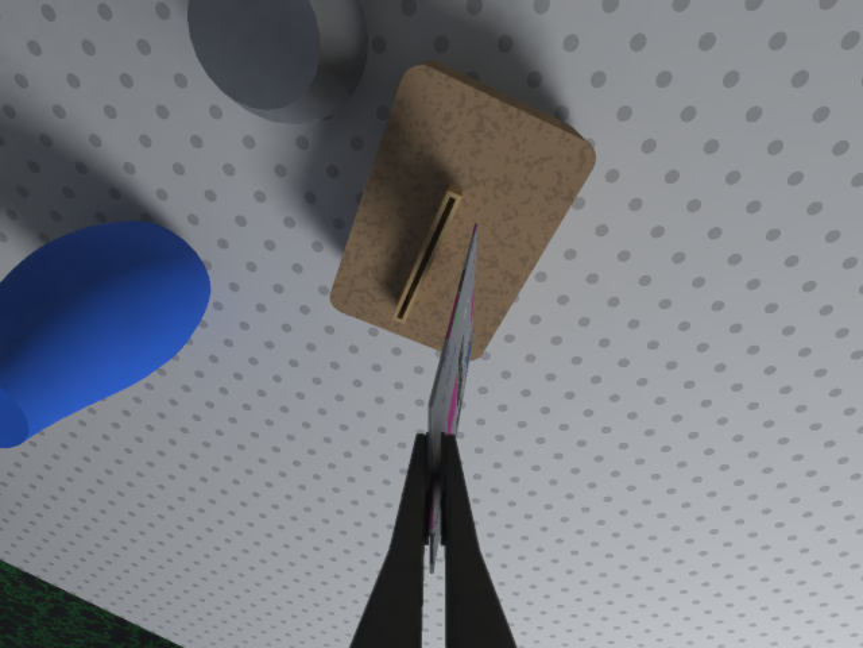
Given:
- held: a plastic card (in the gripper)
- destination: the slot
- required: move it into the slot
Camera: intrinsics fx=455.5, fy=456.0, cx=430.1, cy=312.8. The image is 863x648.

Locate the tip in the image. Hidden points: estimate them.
(472, 294)

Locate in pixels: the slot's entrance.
(424, 263)

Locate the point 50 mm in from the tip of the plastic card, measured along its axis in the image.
(454, 386)

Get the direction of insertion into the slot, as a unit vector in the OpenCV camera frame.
[0.10, -0.51, 0.85]

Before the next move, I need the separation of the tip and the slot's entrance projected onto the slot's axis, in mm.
14 mm

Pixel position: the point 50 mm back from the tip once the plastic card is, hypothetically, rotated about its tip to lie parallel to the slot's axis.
(469, 383)

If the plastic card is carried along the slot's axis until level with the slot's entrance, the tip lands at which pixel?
(473, 277)

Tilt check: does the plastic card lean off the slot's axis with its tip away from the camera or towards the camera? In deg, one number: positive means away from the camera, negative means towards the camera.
-2

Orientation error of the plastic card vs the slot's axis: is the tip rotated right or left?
right

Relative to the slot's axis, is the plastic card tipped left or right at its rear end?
left

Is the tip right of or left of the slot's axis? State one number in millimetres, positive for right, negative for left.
20

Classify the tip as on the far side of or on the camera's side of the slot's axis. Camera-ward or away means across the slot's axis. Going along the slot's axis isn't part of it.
far side

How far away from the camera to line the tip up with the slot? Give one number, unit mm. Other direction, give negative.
-3

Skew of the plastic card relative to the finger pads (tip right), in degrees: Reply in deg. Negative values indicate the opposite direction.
9

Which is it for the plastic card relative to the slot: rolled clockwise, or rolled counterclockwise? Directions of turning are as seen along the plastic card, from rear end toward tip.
counterclockwise

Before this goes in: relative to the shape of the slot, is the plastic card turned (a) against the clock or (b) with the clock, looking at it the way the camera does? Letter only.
a

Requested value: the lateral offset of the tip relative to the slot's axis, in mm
20 mm
